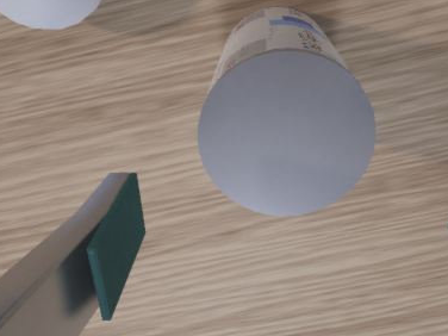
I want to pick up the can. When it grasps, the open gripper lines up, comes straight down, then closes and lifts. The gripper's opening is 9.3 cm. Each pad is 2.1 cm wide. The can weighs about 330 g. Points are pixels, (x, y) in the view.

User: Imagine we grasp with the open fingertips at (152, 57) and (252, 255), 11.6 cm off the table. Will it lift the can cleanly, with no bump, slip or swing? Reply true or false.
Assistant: false
